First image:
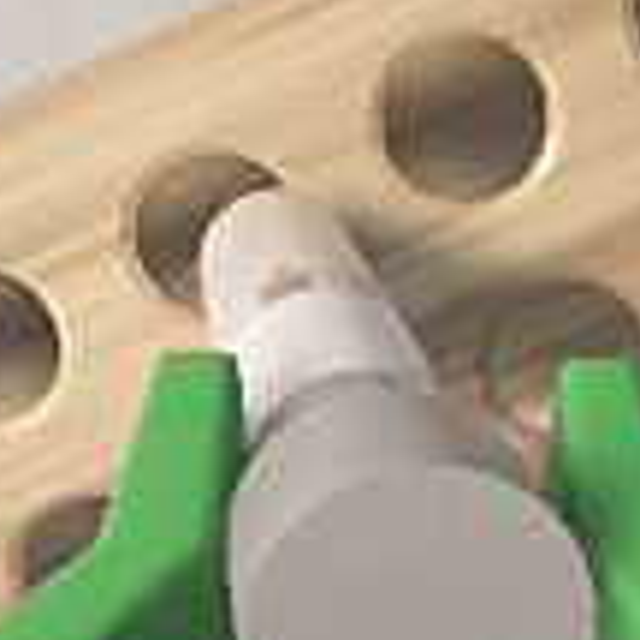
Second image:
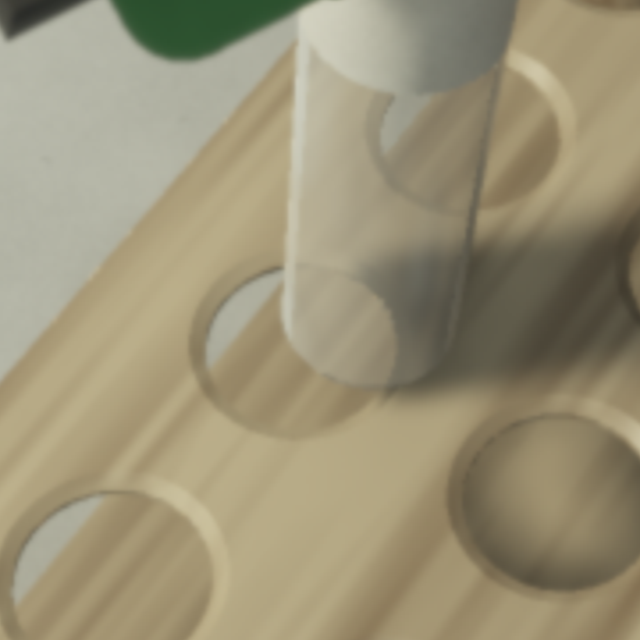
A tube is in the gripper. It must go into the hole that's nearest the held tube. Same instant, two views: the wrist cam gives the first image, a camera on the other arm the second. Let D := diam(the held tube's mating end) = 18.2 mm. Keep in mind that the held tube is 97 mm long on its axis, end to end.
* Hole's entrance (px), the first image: (218,237)
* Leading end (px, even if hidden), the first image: (276,264)
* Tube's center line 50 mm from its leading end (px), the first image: (327,395)
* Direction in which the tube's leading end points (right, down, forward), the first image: [-0.15, -0.28, 0.95]
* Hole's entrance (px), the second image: (300,340)
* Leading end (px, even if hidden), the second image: (369,319)
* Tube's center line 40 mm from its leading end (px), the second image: (400,70)
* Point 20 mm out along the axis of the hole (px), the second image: (289,238)
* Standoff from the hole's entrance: 2.3 mm
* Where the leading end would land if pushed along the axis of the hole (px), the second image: (370,330)
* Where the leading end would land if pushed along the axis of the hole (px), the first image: (276,259)

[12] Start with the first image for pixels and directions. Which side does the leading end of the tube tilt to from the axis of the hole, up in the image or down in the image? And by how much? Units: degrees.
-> 0°

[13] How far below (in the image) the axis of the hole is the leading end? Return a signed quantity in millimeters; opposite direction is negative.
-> 2.8

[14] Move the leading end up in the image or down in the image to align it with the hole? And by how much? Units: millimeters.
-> Up, 2.8 mm

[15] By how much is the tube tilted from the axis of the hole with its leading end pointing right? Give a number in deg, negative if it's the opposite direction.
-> -6

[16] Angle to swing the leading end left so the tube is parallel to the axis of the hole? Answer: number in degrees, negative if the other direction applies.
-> -6

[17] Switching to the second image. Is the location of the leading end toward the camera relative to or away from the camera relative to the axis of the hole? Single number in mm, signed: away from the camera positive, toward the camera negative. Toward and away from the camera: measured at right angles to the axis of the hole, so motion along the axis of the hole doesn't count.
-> 0.6
